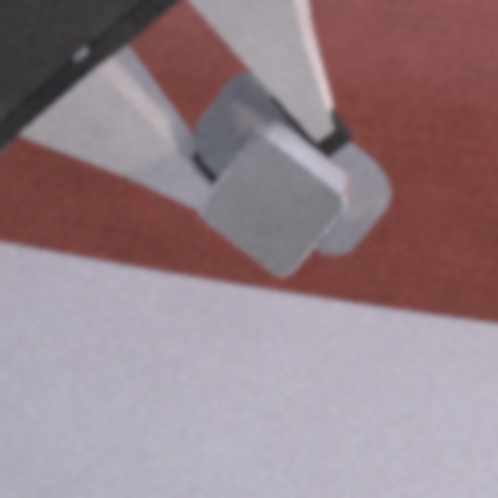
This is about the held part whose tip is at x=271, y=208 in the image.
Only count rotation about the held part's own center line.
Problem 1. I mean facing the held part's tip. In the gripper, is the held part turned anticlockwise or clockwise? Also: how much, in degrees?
anticlockwise, 14 deg
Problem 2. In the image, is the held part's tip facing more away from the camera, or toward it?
toward
